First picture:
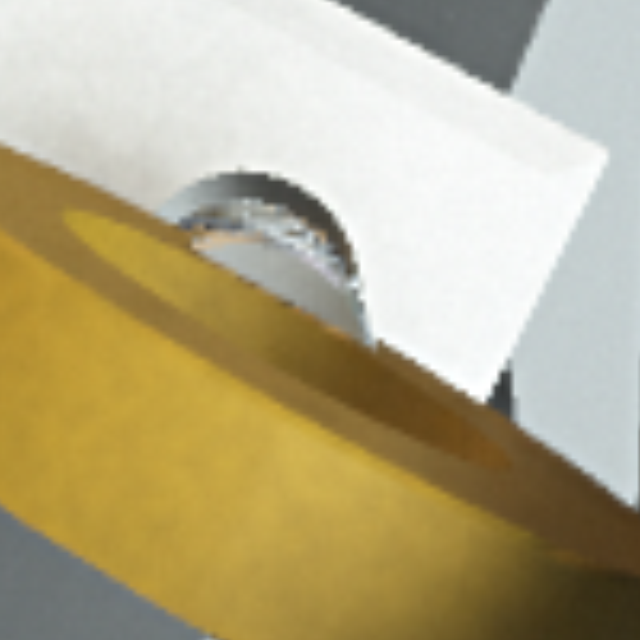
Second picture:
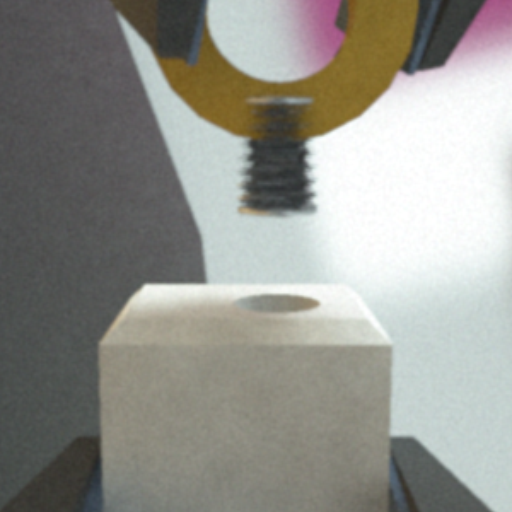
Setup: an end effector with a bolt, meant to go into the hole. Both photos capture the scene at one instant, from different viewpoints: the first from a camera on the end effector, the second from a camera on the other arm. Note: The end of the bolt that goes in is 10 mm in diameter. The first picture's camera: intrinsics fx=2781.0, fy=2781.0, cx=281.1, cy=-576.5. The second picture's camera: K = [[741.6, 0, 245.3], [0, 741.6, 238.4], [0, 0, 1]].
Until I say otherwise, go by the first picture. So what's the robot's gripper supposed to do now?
It's lined up and straight, so push it straight in.
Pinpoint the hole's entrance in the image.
(243, 293)
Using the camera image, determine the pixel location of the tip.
(242, 324)
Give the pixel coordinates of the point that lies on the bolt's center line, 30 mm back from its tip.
(240, 460)
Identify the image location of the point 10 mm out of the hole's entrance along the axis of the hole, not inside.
(242, 322)
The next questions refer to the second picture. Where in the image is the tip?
(277, 212)
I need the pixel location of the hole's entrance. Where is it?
(277, 302)
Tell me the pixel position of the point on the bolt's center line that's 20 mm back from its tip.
(279, 38)
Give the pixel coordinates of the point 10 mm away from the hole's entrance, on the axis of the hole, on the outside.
(277, 219)
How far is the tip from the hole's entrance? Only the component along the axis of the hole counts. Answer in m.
0.011 m
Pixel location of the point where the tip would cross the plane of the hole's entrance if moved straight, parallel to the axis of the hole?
(277, 302)
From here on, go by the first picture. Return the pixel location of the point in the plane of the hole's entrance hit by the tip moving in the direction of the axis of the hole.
(242, 292)
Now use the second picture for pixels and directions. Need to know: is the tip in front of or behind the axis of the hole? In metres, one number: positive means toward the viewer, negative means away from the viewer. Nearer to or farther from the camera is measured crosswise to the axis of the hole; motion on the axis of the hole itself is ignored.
0.000
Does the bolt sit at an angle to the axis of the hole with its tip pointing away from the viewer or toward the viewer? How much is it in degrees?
0 degrees
